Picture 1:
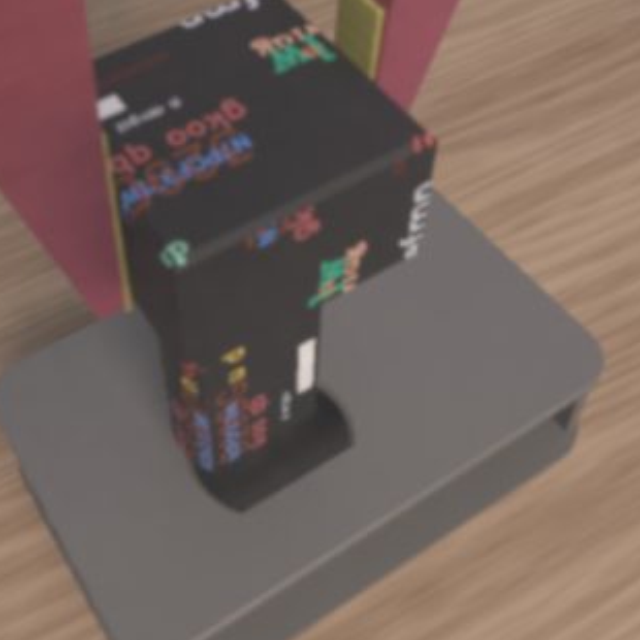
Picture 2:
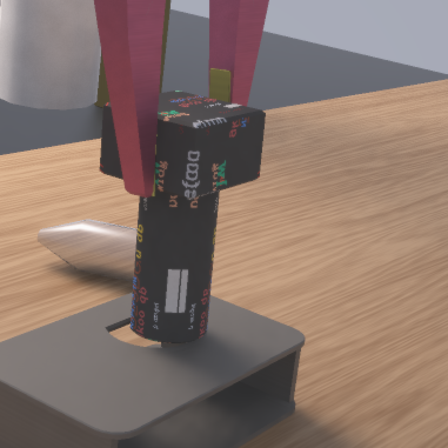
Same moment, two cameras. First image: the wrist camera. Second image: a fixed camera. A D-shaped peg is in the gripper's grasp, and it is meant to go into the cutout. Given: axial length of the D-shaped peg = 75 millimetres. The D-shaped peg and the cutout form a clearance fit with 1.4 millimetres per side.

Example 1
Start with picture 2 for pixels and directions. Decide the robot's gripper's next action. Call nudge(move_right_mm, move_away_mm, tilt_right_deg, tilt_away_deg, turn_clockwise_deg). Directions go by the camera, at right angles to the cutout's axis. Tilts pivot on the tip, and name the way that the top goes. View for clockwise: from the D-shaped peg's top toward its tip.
nudge(-5.8, 2.3, 2, -1, 0)
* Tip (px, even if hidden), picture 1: (242, 412)
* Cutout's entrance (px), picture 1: (268, 437)
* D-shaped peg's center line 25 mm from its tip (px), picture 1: (239, 334)
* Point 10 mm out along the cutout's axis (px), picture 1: (267, 407)
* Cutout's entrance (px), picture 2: (150, 327)
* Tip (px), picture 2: (167, 327)
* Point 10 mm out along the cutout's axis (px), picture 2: (153, 299)
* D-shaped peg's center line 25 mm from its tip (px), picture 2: (173, 256)
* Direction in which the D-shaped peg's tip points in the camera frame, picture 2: [-0.08, 0.97, 0.24]
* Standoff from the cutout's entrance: 0.0016 m
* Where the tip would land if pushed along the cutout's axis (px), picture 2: (167, 332)
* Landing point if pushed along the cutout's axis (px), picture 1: (242, 416)
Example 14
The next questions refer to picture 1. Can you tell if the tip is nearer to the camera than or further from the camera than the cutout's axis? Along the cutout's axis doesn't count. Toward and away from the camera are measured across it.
Further
